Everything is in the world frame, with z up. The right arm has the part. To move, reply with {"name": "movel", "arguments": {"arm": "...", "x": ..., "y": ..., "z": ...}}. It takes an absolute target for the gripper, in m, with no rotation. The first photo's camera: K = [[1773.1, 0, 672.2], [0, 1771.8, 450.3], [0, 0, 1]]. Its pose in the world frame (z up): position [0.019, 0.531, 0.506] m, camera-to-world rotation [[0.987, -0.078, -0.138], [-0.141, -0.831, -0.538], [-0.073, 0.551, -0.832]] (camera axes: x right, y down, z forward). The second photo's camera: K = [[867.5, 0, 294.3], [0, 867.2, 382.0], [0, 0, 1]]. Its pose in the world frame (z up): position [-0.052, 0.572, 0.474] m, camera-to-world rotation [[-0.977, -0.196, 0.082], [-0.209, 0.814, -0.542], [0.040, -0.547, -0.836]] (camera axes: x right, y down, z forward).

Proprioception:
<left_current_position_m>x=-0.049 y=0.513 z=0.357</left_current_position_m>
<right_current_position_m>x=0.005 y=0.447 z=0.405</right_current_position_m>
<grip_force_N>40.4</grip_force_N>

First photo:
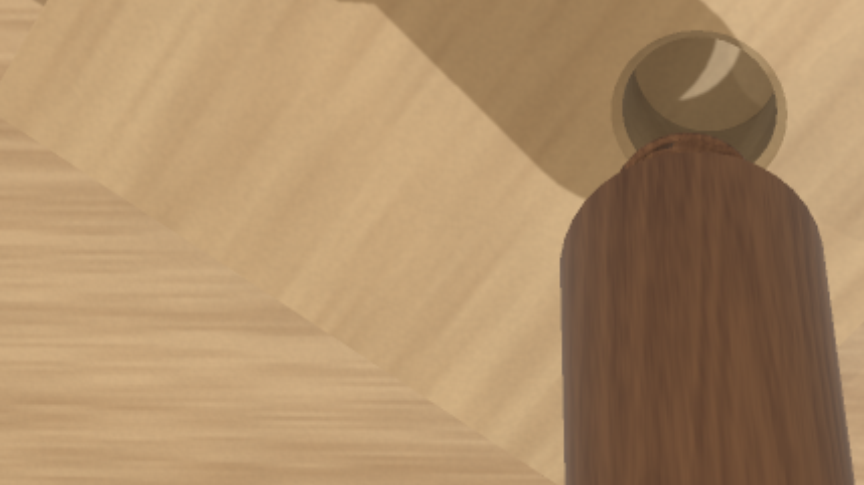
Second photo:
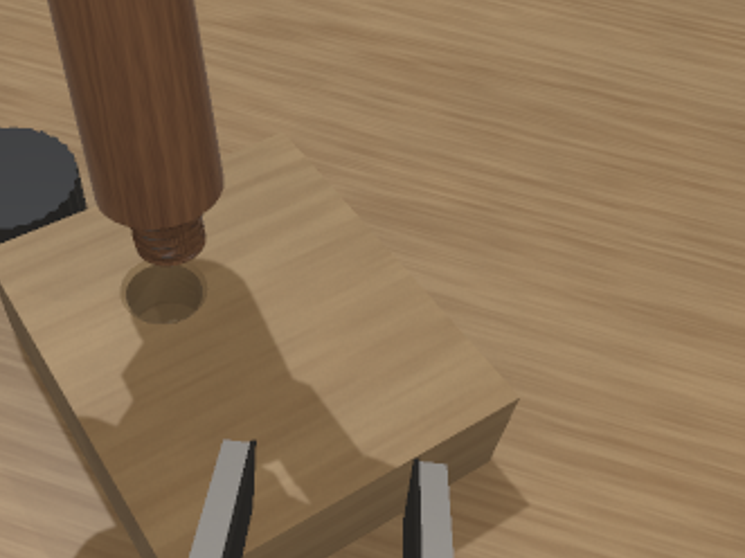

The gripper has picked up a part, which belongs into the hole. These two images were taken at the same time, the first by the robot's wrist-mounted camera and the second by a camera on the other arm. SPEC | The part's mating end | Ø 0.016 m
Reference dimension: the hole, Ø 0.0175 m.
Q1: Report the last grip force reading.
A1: 40.4 N
